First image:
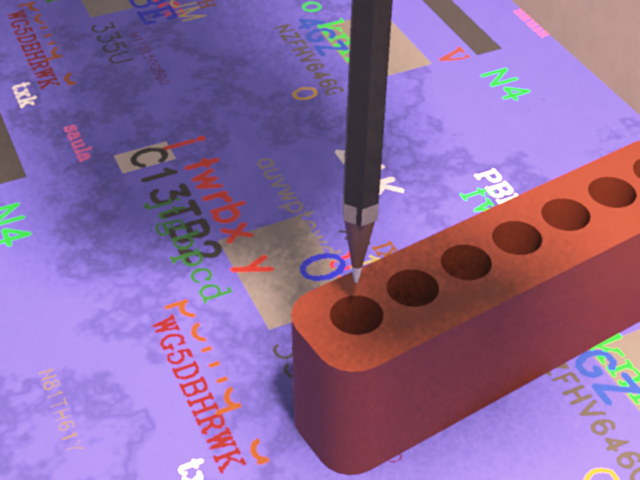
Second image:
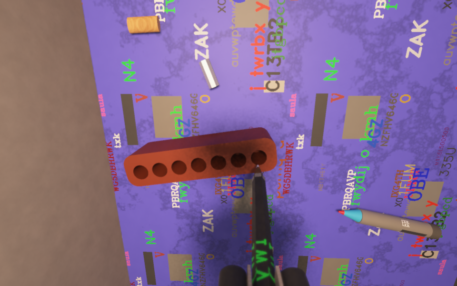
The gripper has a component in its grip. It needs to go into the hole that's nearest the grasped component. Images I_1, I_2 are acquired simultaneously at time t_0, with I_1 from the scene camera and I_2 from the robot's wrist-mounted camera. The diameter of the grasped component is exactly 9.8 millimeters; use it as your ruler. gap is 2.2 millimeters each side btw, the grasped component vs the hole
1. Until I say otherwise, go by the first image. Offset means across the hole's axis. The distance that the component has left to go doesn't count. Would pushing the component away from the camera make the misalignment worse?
Yes
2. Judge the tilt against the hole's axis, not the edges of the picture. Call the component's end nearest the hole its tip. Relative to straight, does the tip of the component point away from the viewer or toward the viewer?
toward
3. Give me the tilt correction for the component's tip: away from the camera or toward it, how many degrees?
Away from the camera, 6.1°
